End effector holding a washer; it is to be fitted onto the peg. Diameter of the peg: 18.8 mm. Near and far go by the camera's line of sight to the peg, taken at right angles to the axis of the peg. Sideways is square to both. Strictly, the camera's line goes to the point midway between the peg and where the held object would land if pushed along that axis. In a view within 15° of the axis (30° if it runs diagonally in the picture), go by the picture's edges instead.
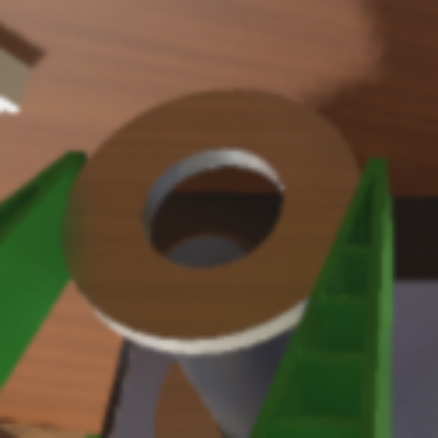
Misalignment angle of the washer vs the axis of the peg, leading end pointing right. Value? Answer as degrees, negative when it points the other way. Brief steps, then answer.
Leading end at (220, 221)
10 mm back along its center line: (202, 185)
If it were straight, that would be at (202, 185)
The difference has a component of 0.0 px left
At about 7.46 px/mm, that's 0.0 / 7.46 = 0.0 mm
Its back end leans asin(0.0 / 10) = 0° that way
So: 0
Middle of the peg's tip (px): (202, 279)
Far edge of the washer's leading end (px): (166, 120)
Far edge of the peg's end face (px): (184, 243)
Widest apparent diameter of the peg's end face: 102 px
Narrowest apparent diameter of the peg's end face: 82 px
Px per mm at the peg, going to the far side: 5.6
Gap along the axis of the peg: 11.0 mm
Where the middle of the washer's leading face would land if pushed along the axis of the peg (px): (237, 258)
